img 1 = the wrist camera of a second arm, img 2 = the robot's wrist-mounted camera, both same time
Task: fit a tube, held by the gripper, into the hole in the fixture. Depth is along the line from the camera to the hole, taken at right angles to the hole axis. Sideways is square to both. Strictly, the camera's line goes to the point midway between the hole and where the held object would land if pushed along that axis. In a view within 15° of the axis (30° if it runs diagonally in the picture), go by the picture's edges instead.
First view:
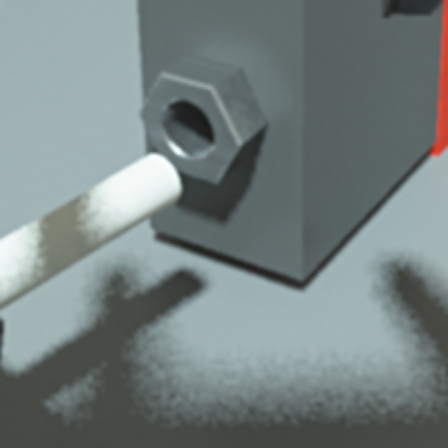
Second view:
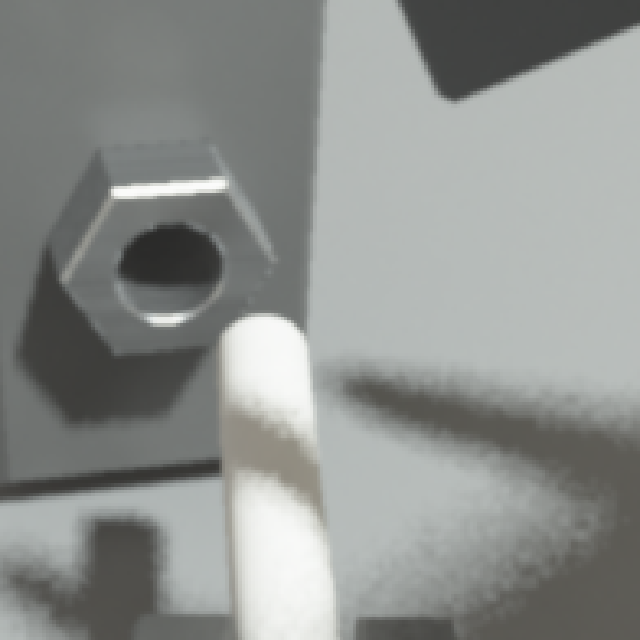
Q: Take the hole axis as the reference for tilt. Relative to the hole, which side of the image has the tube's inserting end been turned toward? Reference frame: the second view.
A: Right
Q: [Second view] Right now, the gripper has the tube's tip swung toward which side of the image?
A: Right
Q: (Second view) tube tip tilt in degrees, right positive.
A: 10
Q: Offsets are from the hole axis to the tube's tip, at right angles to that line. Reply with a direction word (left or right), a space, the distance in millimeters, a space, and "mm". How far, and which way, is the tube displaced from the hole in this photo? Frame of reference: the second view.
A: right 4.6 mm
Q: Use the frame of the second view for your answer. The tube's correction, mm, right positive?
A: -4.6 mm
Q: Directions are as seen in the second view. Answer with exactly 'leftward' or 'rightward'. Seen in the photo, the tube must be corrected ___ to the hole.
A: leftward
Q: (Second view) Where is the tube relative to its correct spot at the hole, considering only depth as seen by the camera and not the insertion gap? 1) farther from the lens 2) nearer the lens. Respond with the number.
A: 1
